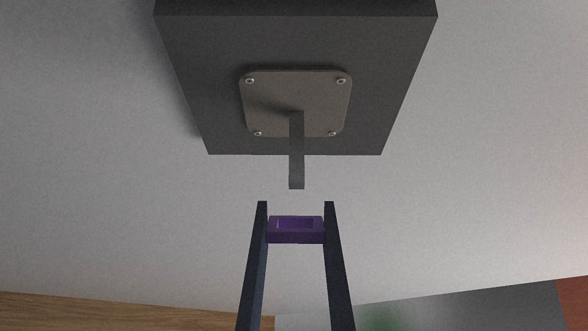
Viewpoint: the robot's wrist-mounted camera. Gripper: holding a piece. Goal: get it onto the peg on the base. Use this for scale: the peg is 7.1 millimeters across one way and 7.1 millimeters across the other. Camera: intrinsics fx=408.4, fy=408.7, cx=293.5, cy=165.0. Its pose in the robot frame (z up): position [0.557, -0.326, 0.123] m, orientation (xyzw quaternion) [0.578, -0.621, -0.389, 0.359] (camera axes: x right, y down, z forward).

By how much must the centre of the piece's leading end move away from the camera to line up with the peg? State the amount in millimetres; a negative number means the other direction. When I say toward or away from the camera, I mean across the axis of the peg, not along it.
2
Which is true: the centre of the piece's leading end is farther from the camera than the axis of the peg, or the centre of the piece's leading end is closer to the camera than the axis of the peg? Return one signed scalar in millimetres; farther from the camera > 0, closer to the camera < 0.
-2
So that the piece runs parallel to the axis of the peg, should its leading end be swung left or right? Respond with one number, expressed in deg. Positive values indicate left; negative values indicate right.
0.4
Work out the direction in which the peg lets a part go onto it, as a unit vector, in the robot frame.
[0.00, 0.00, -1.00]
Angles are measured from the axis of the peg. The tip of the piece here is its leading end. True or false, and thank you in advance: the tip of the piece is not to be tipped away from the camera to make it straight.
False
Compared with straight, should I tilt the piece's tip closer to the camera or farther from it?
Farther from the camera.
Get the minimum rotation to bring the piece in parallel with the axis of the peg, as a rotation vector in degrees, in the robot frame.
[3, 34, 0]
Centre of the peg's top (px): (296, 186)
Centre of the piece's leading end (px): (295, 222)
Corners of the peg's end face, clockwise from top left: (288, 183), (304, 183), (304, 189), (288, 189)
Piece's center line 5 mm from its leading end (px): (295, 234)
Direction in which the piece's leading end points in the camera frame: [0.01, -0.99, -0.14]
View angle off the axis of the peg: 66.9°
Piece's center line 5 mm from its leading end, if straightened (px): (295, 234)
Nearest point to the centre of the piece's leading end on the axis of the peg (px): (296, 224)
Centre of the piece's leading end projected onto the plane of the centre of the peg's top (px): (295, 184)
